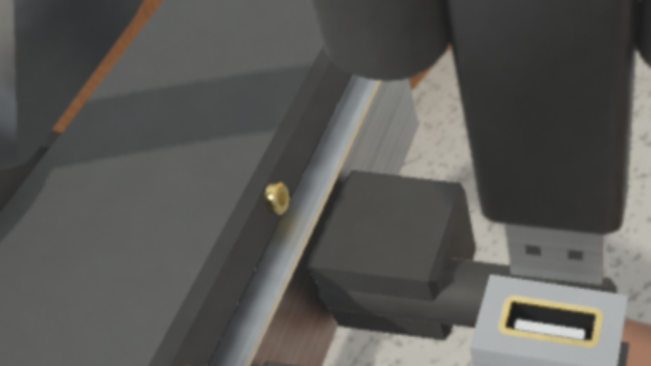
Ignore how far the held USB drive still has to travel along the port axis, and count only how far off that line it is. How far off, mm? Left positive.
-1.0 mm
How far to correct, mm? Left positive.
1.0 mm
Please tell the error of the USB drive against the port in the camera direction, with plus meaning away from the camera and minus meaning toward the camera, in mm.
+2.4 mm
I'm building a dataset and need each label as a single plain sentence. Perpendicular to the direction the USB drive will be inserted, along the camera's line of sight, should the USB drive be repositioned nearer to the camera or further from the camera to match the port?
It should be repositioned nearer to the camera.
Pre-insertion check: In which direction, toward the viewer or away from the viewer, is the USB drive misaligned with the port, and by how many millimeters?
Away from the viewer, 2.4 mm
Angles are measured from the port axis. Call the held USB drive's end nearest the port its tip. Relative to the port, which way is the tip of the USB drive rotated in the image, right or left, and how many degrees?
Right, 3 degrees
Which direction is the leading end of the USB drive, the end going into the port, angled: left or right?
right
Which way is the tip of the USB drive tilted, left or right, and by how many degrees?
Right, 3 degrees
